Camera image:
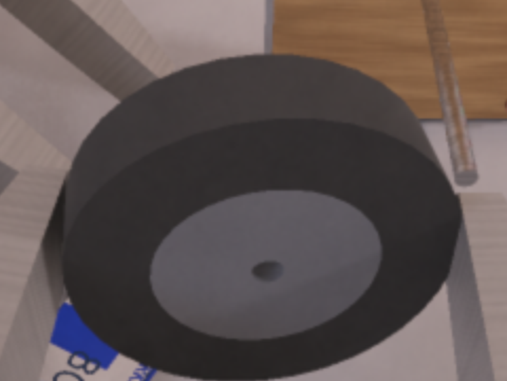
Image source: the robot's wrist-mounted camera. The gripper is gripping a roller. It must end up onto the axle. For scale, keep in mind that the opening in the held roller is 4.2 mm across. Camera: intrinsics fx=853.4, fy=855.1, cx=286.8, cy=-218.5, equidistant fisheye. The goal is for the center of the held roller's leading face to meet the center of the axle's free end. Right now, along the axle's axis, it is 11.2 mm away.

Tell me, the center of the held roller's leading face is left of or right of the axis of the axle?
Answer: left

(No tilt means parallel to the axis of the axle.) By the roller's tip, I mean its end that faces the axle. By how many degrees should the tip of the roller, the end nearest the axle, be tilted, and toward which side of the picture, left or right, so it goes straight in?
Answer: 12° to the right

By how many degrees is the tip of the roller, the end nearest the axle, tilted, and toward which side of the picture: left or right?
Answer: 12° to the left

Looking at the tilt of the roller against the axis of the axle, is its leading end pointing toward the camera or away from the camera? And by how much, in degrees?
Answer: 1° away

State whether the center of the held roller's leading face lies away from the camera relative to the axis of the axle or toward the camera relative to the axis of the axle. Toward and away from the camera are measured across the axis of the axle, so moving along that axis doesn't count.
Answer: toward

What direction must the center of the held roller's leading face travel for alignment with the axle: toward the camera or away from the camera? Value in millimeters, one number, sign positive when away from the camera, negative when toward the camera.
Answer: 10.1
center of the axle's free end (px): (466, 178)
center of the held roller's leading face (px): (252, 199)
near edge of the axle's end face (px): (466, 170)
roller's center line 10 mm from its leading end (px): (263, 251)
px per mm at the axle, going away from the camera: 4.5
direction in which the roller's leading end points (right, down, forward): [-0.17, -0.27, 0.95]
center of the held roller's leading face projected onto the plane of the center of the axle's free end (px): (257, 146)
